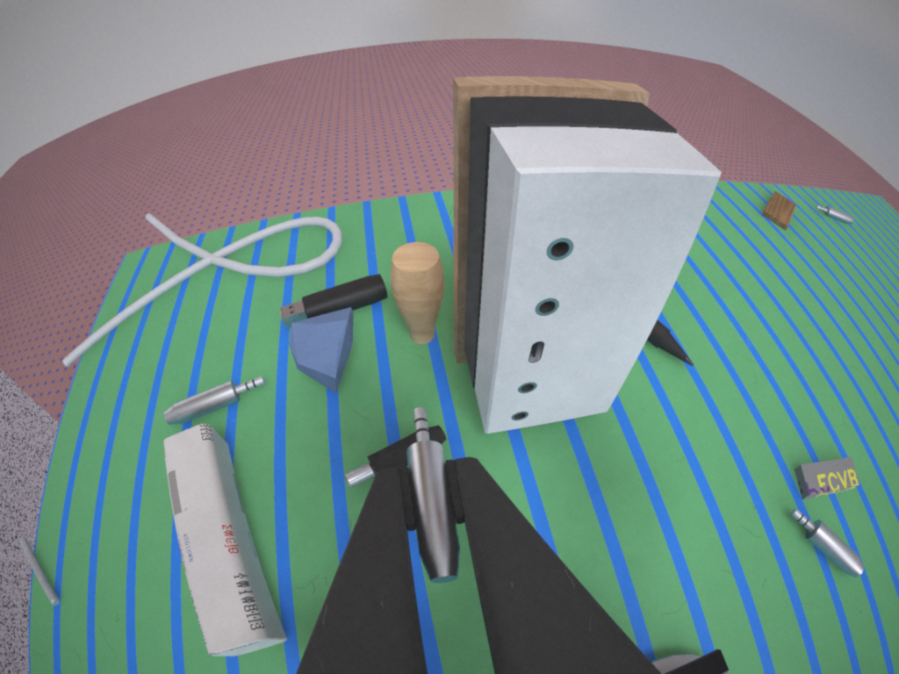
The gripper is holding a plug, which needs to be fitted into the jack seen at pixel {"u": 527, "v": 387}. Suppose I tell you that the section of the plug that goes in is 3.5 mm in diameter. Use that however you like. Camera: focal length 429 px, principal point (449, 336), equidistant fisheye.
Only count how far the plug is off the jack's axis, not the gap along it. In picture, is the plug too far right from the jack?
No
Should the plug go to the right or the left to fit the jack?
It should go to the right.
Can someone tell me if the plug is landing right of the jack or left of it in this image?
It's landing left of it.
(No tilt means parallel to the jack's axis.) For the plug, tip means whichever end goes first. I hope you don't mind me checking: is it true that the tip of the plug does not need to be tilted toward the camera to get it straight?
No
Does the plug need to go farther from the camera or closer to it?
Farther from the camera, by 7 mm.
